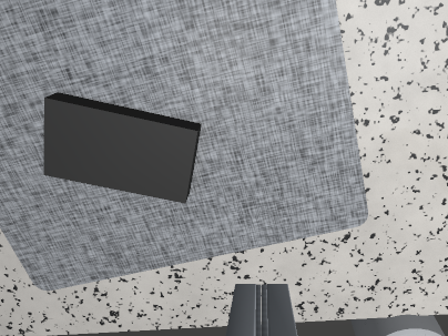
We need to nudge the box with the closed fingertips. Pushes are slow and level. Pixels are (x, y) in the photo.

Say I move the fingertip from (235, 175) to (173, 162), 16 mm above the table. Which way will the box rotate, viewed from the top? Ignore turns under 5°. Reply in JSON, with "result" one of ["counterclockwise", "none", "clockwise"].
{"result": "none"}
